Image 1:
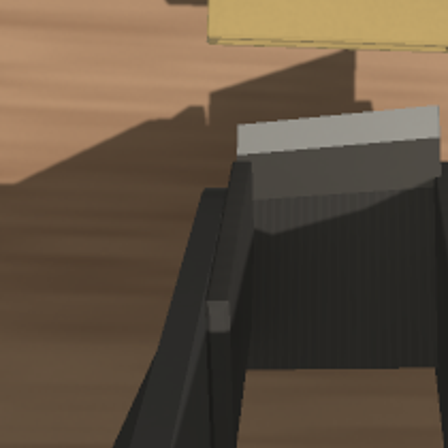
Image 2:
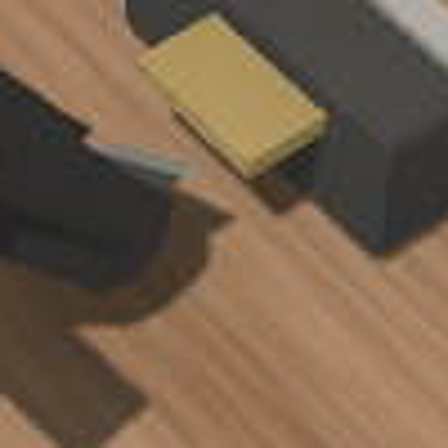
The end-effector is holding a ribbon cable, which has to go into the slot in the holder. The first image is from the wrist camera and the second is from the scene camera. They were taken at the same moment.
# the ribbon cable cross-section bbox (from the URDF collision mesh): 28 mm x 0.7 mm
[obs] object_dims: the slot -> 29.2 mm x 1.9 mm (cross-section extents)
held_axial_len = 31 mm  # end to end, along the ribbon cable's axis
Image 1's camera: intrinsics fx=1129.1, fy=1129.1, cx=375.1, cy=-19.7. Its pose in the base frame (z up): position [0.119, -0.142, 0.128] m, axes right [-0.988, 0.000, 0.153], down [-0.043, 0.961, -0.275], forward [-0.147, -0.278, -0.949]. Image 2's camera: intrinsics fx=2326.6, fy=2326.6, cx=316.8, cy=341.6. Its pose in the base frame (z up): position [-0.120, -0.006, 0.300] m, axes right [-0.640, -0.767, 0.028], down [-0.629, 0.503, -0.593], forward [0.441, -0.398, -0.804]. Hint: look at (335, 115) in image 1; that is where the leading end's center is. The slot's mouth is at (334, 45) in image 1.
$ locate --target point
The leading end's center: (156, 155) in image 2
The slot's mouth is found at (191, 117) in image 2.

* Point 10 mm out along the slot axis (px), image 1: (333, 123)
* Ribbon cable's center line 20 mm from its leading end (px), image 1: (335, 276)
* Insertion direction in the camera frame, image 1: [0.00, -0.96, 0.28]
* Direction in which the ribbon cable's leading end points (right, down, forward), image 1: [-0.01, -0.95, 0.33]
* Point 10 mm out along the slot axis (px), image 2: (146, 144)
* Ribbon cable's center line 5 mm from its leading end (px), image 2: (134, 167)
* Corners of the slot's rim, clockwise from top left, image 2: (141, 67), (242, 162), (242, 170), (141, 74)
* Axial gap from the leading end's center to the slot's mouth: 8.4 mm
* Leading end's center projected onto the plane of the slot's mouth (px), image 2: (193, 133)
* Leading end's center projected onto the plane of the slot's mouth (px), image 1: (336, 51)

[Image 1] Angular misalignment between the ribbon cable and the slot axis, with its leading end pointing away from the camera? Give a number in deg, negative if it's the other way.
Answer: +3

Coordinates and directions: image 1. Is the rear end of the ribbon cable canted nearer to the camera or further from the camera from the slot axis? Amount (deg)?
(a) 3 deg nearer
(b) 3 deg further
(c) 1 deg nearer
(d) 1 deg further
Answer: a

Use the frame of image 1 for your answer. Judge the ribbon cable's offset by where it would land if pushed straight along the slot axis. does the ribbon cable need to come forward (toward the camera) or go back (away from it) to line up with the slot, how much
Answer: forward, 3.7 mm

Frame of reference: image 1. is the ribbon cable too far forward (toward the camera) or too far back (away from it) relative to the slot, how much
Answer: too far back, 3.7 mm

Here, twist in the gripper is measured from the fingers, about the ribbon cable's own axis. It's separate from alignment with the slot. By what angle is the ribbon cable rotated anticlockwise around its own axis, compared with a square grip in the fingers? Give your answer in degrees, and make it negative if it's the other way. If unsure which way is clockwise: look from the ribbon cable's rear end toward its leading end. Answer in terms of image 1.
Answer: +24

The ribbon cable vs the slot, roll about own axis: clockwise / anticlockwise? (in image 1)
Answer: Anticlockwise
